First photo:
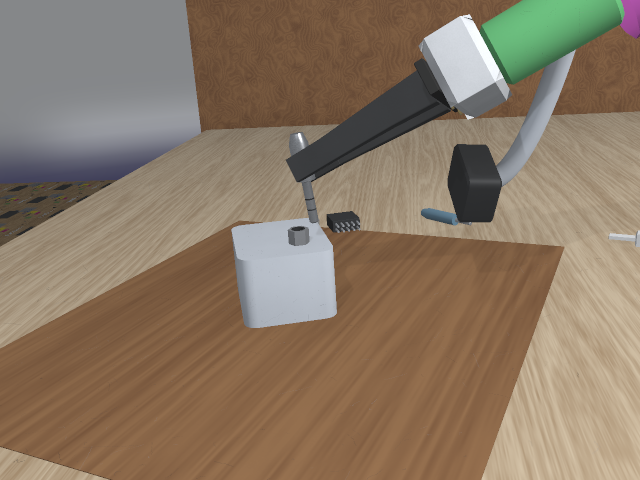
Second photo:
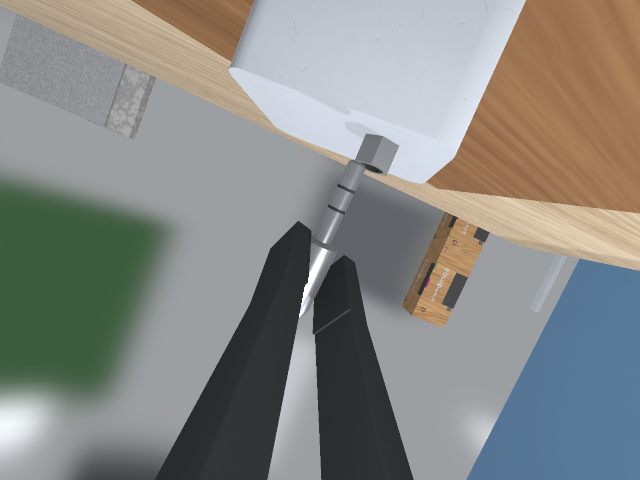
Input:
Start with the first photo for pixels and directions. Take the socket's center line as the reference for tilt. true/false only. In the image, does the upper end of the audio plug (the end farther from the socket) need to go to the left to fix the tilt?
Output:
false
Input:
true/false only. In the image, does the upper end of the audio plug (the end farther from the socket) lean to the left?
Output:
true
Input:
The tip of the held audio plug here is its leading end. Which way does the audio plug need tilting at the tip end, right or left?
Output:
Left
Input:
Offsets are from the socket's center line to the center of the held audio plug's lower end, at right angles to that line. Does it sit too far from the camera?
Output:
Yes.
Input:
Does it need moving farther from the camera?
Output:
No.
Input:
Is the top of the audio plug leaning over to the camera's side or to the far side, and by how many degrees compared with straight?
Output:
To the far side, 2 degrees.
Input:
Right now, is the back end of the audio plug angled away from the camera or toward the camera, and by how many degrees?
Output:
Away from the camera, 2 degrees
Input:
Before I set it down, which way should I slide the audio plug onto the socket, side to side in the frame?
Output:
Left
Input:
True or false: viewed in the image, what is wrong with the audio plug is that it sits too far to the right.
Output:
True
